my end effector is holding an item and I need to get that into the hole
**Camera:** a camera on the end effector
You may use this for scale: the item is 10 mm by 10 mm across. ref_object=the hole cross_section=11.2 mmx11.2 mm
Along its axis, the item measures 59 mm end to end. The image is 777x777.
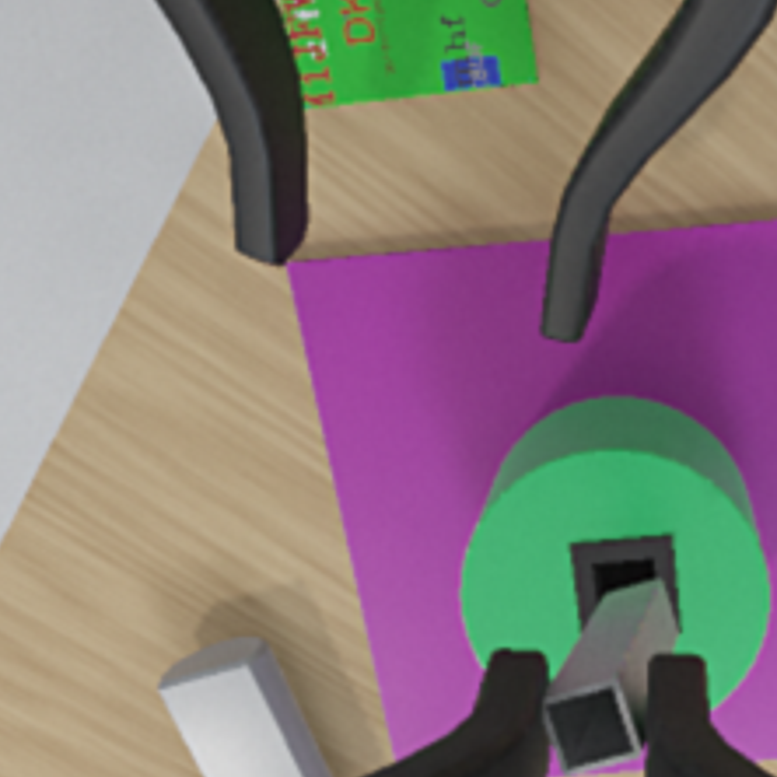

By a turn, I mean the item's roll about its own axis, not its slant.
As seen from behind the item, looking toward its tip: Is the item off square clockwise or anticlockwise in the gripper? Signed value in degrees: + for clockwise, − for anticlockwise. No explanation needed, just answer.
-19
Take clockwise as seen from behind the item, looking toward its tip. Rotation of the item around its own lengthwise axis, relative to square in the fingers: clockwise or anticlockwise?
anticlockwise
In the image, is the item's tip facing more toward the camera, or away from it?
away
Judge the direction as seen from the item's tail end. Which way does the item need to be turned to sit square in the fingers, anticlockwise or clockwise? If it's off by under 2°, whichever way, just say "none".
clockwise
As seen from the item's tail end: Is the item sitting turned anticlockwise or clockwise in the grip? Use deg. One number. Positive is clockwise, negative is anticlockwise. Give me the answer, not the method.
-19
